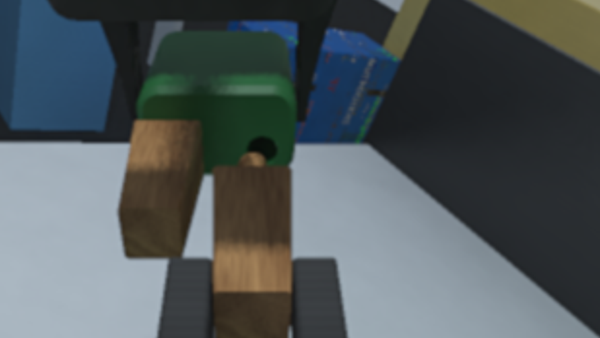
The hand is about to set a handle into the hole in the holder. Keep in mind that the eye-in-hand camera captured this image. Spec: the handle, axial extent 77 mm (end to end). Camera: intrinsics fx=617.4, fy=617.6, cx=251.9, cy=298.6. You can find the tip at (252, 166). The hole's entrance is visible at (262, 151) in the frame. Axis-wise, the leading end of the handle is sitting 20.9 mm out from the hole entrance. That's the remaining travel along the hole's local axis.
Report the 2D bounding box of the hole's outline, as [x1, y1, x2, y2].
[247, 136, 277, 164]

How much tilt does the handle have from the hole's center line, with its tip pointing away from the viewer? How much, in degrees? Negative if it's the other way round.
0

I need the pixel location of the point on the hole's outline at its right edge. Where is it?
(277, 150)

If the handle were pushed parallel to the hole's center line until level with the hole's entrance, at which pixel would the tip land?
(252, 139)

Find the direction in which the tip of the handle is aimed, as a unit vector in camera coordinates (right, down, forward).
[0.00, -0.63, 0.77]

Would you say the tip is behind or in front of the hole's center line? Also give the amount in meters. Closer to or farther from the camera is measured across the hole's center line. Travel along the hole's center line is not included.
In front, 0.0047 m

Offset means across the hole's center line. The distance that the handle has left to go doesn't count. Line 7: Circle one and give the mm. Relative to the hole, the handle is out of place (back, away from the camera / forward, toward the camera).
Forward, toward the camera, 4.7 mm

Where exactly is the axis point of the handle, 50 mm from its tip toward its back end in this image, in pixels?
(252, 253)

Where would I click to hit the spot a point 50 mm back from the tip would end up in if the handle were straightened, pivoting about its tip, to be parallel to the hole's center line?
(252, 253)

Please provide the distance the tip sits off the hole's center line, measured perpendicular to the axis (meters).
0.0058 m
